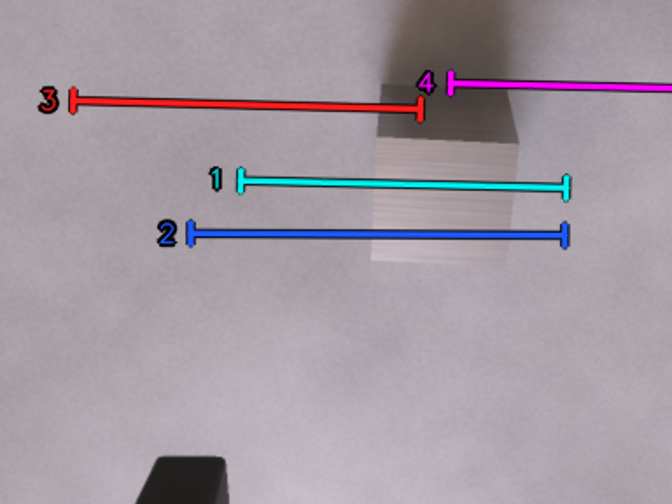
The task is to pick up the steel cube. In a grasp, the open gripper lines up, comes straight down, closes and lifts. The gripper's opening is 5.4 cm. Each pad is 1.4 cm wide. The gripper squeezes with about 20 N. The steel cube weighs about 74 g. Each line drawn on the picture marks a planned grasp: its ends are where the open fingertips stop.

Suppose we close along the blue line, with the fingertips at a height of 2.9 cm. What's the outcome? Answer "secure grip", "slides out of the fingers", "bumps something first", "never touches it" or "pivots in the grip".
never touches it
